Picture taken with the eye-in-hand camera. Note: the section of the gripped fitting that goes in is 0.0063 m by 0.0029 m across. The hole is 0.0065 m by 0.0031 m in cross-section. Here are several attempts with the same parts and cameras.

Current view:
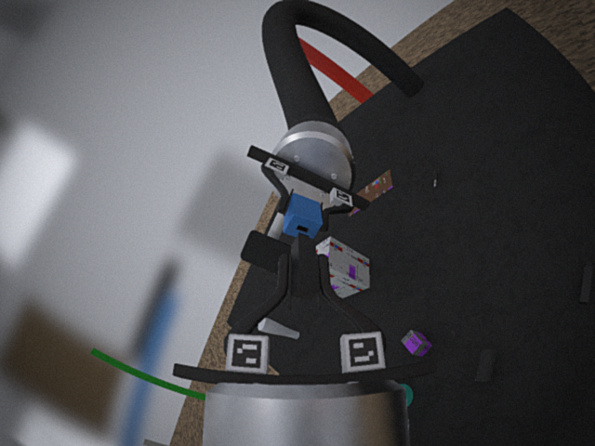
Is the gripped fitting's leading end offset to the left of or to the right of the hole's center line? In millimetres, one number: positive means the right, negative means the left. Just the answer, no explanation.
0.0

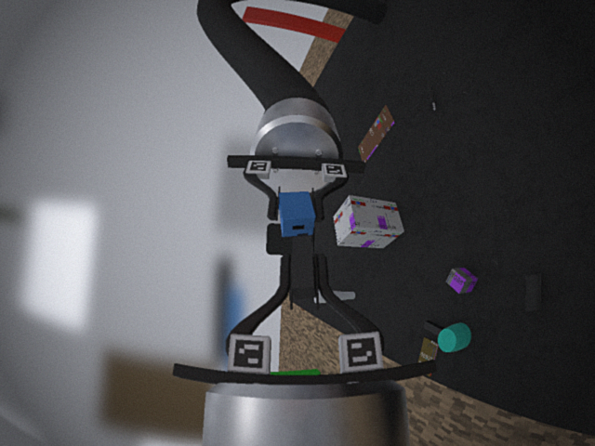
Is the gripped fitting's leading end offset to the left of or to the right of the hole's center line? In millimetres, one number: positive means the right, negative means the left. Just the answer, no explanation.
1.6

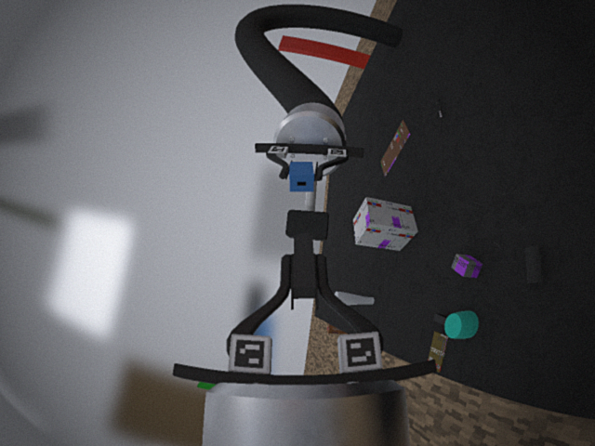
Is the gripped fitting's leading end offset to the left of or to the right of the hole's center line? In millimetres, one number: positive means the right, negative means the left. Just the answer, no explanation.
0.0

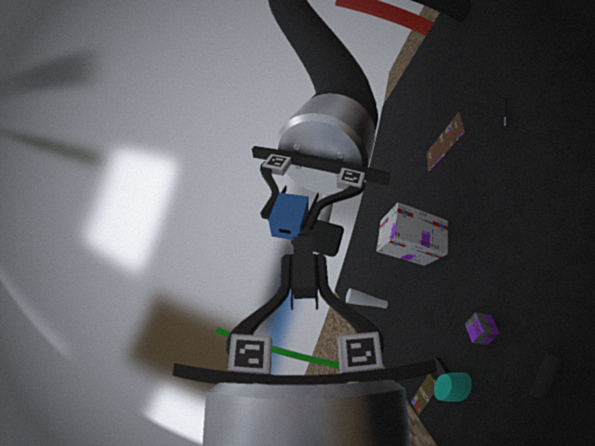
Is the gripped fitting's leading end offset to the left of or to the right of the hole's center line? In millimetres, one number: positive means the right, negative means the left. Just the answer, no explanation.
10.7

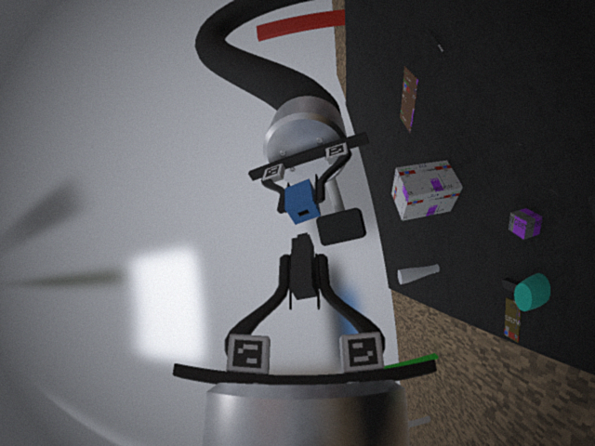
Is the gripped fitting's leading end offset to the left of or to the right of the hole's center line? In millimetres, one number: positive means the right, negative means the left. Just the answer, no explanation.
-1.7
